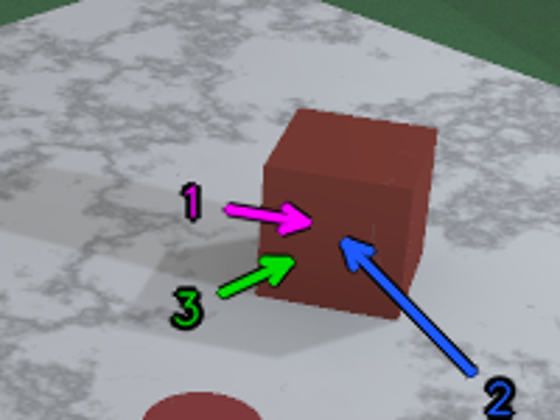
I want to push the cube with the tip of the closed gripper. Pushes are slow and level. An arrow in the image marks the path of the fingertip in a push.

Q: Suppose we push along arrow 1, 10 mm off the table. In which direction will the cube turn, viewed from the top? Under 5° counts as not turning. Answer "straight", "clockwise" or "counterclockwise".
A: clockwise
